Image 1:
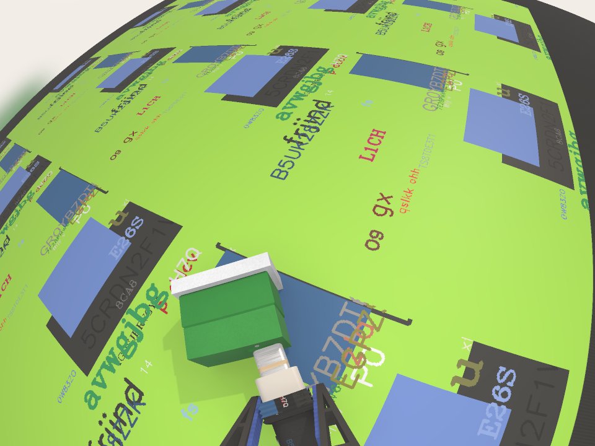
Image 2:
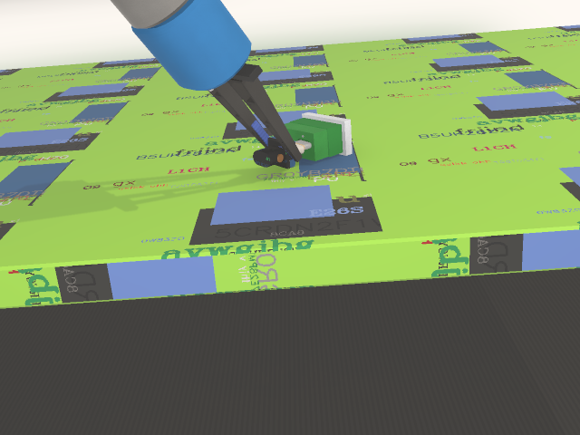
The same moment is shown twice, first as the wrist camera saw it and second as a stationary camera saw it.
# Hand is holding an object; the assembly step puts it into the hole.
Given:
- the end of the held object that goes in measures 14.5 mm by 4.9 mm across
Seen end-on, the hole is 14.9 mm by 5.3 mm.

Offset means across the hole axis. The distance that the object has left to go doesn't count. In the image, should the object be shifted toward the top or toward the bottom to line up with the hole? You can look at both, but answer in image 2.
Toward the top
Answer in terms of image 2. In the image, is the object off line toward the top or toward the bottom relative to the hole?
Toward the bottom
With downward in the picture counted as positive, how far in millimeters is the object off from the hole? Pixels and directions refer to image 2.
+1.7 mm
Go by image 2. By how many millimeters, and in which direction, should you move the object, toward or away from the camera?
2.8 mm away from the camera
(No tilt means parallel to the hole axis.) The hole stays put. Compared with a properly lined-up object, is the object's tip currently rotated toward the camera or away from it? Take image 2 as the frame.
The tip is rotated 6° away from the camera.
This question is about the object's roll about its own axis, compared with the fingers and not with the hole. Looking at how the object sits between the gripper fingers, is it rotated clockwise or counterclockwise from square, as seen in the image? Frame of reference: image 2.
Clockwise
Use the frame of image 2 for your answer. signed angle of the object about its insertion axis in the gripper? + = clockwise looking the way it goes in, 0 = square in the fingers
+5°
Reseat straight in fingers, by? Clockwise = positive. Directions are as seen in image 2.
-5°
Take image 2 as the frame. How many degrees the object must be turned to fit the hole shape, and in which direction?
6° counterclockwise
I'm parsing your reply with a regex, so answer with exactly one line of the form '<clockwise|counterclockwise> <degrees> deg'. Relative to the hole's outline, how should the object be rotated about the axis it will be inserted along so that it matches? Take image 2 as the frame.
counterclockwise 6 deg
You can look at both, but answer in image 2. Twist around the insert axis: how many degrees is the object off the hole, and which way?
6°, clockwise
